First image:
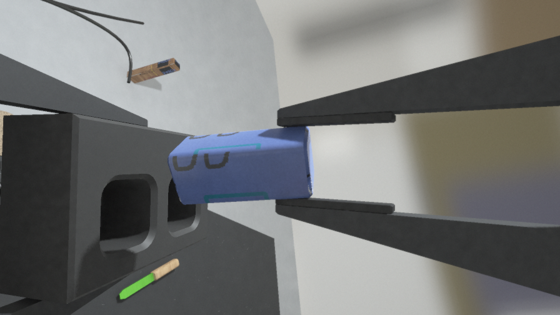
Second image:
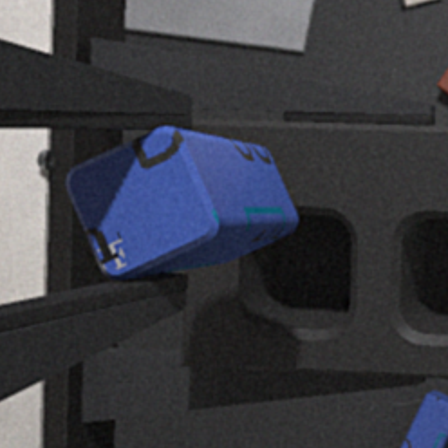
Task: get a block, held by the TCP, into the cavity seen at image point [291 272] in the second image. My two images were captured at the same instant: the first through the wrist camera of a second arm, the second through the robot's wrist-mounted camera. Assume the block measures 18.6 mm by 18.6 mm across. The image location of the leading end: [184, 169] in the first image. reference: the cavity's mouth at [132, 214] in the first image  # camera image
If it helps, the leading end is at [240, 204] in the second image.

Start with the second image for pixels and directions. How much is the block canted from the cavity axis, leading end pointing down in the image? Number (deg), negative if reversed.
4

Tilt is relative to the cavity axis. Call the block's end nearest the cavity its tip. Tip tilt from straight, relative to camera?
6° away from the camera.

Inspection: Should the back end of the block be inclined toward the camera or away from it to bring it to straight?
The back end should be inclined 6° away from the camera.

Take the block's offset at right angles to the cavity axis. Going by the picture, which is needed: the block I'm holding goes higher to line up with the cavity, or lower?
lower

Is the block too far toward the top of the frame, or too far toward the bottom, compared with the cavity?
Too far toward the top

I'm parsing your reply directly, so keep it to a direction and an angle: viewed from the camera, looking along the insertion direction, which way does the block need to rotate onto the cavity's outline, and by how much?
clockwise 27°

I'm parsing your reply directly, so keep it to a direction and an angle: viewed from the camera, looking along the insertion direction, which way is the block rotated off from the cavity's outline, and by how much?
counterclockwise 27°

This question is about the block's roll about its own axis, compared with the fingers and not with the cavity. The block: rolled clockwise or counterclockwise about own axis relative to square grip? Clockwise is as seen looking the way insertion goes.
counterclockwise
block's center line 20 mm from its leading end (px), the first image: [240, 165]
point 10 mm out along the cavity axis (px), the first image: [156, 215]
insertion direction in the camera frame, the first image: [-0.97, -0.01, 0.25]
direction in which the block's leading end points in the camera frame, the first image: [-0.98, 0.08, 0.17]
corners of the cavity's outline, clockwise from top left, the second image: [236, 212], [350, 216], [346, 332], [233, 328]
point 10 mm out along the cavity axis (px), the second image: [273, 280]
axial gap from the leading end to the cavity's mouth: 0.0219 m
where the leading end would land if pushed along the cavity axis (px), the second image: [283, 195]
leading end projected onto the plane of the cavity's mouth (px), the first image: [129, 168]

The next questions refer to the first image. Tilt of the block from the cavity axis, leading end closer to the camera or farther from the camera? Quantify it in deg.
4 deg closer

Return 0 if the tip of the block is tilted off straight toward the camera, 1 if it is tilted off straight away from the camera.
0

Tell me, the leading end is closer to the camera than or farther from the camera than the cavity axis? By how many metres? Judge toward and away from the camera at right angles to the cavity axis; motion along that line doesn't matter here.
0.0041 m closer

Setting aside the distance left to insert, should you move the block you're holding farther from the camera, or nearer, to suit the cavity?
Farther
